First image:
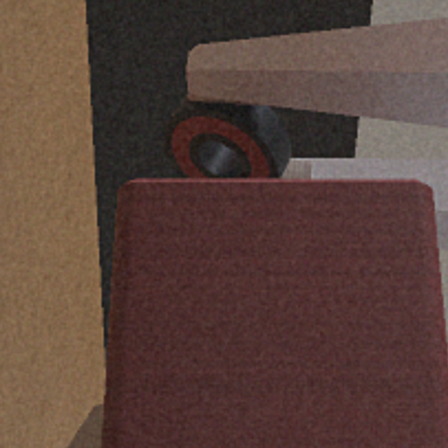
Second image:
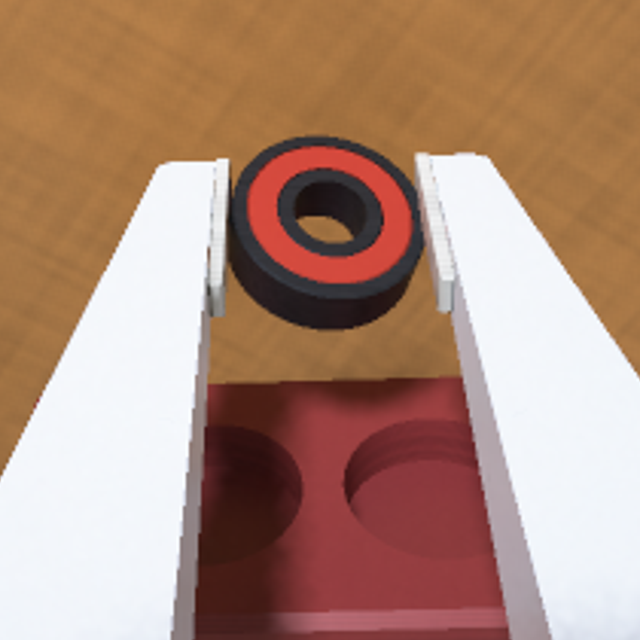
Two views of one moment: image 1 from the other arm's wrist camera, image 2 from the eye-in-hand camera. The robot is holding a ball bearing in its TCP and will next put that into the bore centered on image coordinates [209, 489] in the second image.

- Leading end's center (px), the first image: (219, 159)
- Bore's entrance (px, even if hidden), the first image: (275, 263)
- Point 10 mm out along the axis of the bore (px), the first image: (274, 208)
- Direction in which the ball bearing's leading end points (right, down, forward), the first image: [-0.39, 0.78, -0.49]
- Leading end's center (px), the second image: (320, 245)
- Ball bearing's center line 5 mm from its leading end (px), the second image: (327, 222)
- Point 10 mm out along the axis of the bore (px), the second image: (204, 427)
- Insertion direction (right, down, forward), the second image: [0.04, 0.91, 0.40]
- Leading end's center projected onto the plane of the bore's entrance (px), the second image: (325, 432)
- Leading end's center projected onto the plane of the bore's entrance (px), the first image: (217, 302)
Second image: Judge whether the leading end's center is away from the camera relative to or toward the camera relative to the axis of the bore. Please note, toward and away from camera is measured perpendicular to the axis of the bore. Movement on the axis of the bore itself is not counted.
Away
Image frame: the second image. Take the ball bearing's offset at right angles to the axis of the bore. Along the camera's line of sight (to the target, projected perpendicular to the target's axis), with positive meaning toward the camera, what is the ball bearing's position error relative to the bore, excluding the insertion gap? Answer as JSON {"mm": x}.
{"mm": -8.9}
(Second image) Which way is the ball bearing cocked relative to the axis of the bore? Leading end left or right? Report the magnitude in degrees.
9° left
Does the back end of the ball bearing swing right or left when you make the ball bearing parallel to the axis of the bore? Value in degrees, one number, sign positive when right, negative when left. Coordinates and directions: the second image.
-9
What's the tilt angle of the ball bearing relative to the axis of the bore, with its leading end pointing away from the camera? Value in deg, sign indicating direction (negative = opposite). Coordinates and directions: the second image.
23
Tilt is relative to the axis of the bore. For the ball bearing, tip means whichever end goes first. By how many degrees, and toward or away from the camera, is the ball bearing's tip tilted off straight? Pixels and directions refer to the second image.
23 degrees, away from the camera.
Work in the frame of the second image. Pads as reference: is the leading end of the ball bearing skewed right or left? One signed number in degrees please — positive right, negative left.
-10
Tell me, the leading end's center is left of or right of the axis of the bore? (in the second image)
Right
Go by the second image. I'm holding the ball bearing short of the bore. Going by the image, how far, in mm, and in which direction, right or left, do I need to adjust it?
15.3 mm, left
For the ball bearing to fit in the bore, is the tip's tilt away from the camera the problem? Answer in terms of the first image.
No
